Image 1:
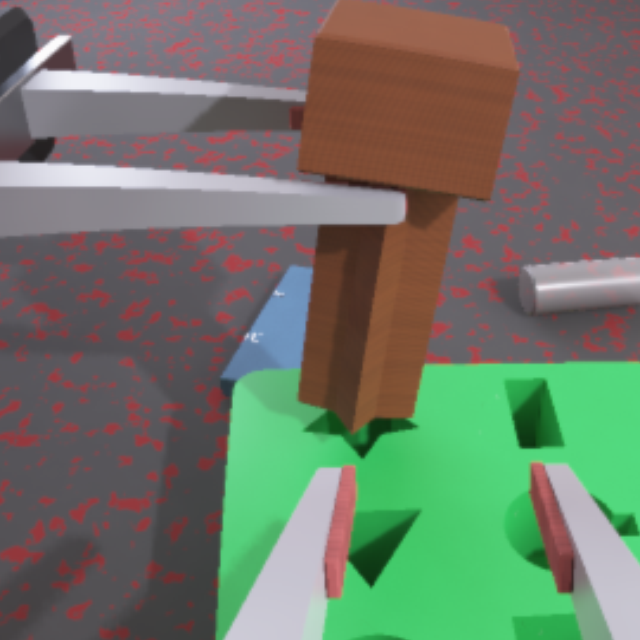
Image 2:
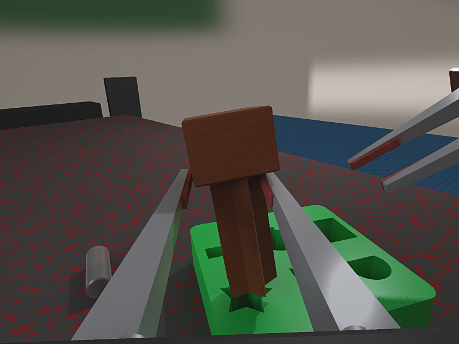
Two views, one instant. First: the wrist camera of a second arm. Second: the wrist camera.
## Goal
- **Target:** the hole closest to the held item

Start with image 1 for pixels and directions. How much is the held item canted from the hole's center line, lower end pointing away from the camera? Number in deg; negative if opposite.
-6

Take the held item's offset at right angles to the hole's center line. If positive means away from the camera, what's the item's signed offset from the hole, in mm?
-3.1 mm

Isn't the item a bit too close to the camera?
Yes

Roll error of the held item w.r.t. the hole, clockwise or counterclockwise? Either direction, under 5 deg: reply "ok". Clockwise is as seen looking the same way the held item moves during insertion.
Clockwise

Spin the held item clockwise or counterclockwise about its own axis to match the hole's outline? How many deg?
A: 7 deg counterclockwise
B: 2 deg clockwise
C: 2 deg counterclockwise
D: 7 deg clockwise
A

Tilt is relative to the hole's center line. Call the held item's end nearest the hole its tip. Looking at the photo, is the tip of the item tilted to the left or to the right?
To the left.

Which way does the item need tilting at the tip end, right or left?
Right
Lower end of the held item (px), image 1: (356, 401)
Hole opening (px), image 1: (360, 416)
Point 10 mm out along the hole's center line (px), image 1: (359, 390)
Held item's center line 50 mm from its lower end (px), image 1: (382, 241)
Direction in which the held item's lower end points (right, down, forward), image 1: [-0.19, 0.76, 0.62]
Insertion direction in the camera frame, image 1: [-0.07, 0.70, 0.71]
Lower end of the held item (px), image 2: (251, 284)
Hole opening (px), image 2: (246, 294)
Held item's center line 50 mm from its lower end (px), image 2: (238, 209)
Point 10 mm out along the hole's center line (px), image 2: (245, 281)
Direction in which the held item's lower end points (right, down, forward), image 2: [0.17, 0.96, 0.23]
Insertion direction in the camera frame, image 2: [0.04, 0.94, 0.33]
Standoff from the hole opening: 8.5 mm
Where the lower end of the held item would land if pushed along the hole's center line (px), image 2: (251, 294)
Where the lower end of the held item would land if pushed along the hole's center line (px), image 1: (356, 423)

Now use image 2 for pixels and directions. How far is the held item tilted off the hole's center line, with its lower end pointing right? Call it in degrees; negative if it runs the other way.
8

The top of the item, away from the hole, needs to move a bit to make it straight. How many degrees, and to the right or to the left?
8° to the right

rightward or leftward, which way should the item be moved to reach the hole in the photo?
leftward

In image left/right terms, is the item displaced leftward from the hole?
No
